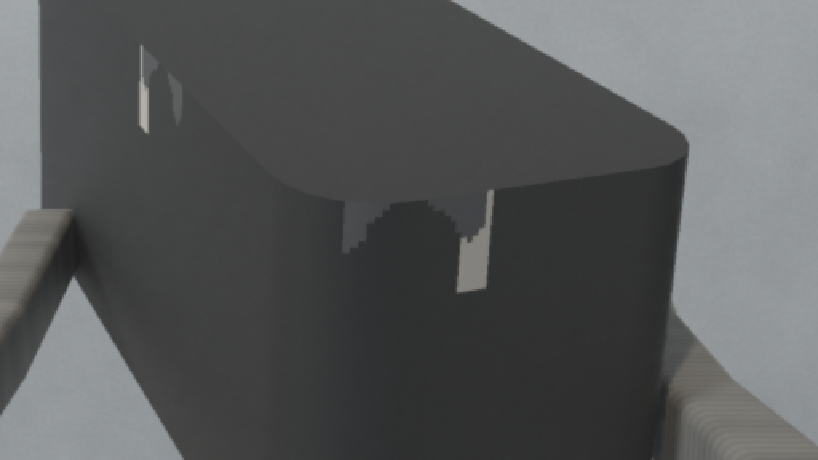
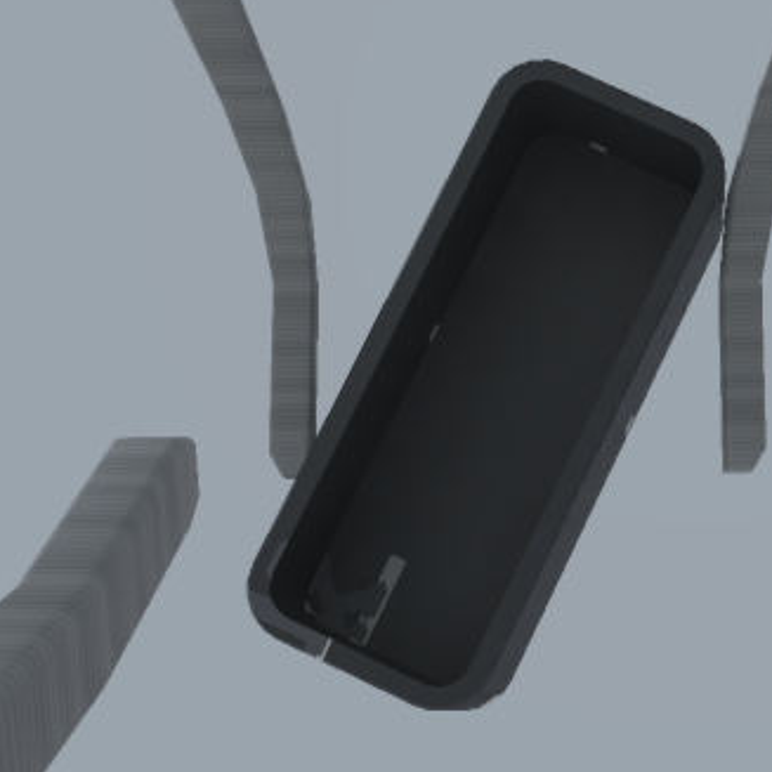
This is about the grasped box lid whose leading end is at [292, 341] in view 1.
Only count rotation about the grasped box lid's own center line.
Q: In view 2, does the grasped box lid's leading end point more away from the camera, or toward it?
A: toward
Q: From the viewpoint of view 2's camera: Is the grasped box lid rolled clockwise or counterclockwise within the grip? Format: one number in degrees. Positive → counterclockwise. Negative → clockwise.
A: -26
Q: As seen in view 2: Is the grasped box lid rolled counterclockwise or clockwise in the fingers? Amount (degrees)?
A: 26° clockwise
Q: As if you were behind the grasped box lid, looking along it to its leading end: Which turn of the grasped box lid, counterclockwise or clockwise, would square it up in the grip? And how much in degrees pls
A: 26° clockwise
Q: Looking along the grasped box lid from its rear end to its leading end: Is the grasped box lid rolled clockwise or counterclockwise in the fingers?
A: counterclockwise
